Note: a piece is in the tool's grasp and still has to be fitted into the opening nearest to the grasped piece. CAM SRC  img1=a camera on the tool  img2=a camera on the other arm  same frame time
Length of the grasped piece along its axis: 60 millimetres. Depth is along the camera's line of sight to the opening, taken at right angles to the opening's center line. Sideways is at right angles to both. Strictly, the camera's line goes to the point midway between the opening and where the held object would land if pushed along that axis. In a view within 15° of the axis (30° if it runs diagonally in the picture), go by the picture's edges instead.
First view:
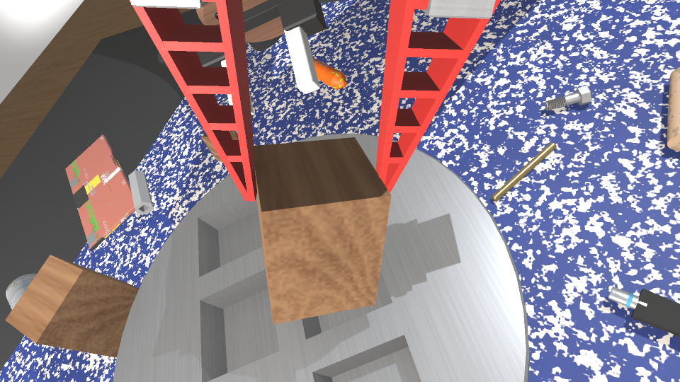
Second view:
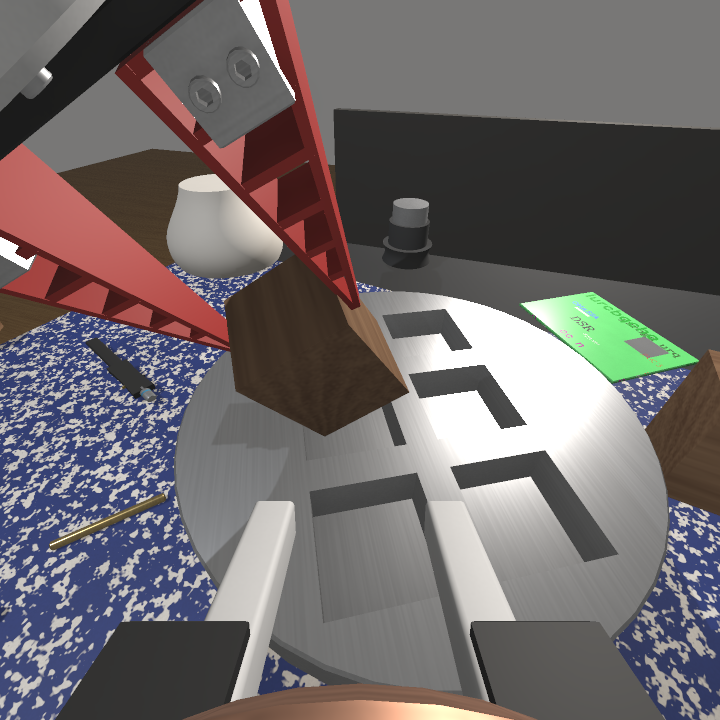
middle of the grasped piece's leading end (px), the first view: [315, 275]
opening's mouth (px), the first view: [336, 277]
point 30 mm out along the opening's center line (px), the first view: [310, 257]
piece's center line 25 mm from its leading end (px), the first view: [315, 236]
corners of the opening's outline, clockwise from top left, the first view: [289, 257], [363, 222], [392, 302], [305, 339]
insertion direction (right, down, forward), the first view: [0.40, 0.49, 0.77]
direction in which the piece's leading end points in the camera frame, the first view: [-0.04, 0.81, 0.58]
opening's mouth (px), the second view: [348, 414]
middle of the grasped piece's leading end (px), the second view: [352, 375]
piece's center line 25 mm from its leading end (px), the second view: [326, 353]
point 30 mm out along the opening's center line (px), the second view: [348, 371]
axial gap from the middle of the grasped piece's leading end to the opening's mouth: 21.8 mm
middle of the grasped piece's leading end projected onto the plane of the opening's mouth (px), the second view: [352, 406]
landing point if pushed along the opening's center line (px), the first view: [333, 288]

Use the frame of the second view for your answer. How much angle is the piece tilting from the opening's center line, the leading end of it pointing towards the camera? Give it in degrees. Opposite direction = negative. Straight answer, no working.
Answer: -22

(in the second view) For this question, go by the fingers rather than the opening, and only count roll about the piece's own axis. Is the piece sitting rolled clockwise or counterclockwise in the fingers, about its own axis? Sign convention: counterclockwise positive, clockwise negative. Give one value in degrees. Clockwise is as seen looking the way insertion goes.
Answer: 12

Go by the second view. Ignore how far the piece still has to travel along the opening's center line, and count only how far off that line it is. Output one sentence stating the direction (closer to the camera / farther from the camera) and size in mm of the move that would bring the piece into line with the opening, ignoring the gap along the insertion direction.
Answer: Move it 5.6 mm closer to the camera.

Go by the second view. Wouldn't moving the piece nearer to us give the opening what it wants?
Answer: Yes

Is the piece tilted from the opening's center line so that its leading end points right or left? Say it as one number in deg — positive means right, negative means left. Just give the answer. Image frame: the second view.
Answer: 26

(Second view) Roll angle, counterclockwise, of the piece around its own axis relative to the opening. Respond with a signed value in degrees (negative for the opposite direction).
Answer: 3
